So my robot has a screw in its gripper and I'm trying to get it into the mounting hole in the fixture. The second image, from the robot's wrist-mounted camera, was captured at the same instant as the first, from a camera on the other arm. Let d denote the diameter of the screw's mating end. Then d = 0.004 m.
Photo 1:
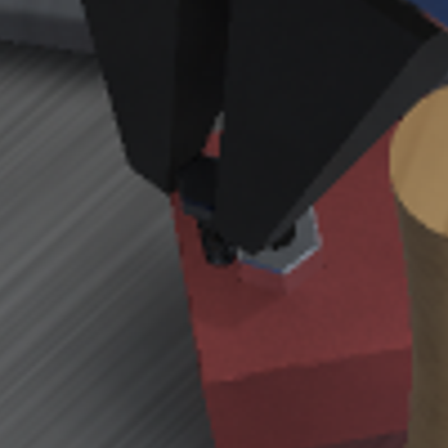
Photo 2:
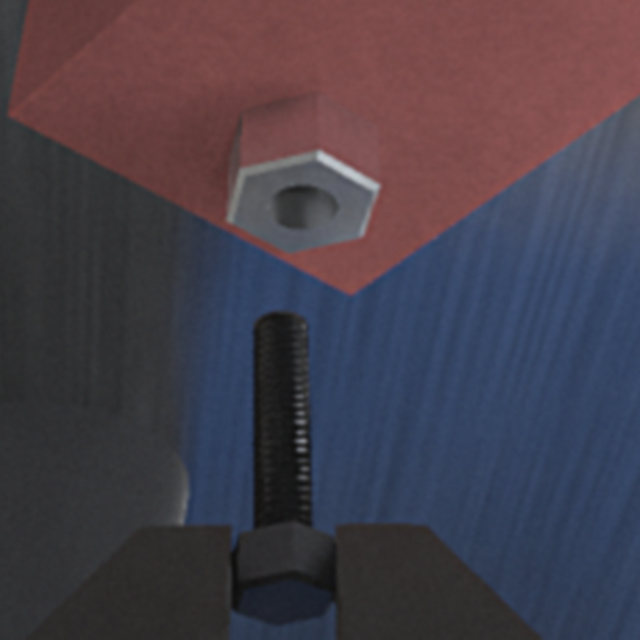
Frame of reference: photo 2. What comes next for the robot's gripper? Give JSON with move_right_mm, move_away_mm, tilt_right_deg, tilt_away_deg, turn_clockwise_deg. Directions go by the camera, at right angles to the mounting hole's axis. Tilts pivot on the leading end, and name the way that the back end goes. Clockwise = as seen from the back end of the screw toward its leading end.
{"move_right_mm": 1.5, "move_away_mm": -7.5, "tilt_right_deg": -2, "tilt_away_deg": -2, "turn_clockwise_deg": 0}
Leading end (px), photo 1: (221, 252)
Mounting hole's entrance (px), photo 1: (275, 231)
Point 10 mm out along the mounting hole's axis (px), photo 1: (269, 191)
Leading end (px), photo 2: (280, 324)
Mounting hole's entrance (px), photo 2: (302, 207)
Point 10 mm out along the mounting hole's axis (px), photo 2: (302, 331)
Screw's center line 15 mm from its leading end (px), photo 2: (283, 532)
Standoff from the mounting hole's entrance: 4 mm
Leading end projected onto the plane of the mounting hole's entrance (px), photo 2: (281, 273)
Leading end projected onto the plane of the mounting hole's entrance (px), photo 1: (224, 268)
